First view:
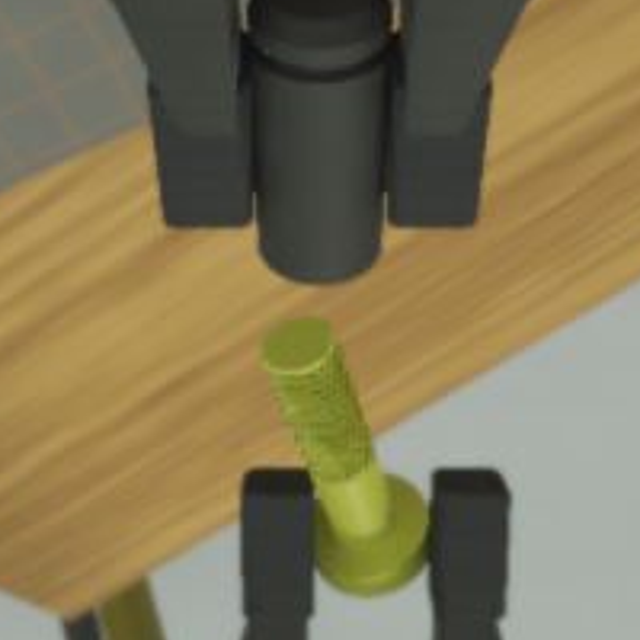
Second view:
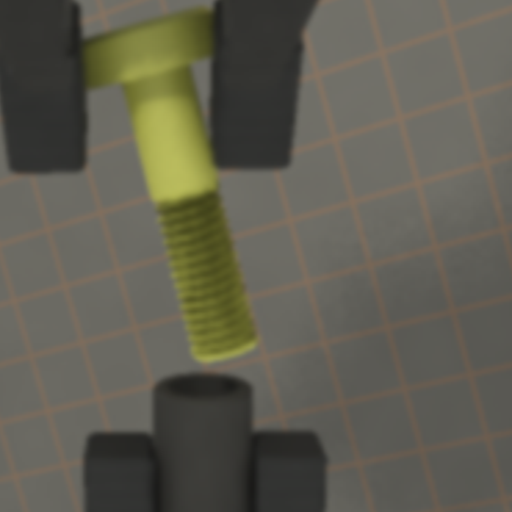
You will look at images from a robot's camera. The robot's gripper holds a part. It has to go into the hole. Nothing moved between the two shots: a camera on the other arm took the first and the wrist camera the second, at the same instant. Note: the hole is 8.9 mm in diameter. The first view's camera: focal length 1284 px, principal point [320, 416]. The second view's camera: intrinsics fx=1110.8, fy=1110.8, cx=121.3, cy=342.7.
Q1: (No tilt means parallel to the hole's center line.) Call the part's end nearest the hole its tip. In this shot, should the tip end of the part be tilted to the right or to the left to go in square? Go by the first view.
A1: It should be tilted to the right.
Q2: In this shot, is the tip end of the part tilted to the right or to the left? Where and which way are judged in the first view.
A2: It's tilted to the left.
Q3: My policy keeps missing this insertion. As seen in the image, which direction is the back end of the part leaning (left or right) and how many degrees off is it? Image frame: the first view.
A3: Right, 14.0 degrees
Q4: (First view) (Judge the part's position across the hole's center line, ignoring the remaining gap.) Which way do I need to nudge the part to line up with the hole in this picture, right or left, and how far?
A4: Right, 2 mm
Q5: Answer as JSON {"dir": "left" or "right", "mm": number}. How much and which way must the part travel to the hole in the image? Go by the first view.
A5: {"dir": "right", "mm": 2}
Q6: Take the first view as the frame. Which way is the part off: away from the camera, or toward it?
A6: toward
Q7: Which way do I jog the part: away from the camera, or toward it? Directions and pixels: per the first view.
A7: away
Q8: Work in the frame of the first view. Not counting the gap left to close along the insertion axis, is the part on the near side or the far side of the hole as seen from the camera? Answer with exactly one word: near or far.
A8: near
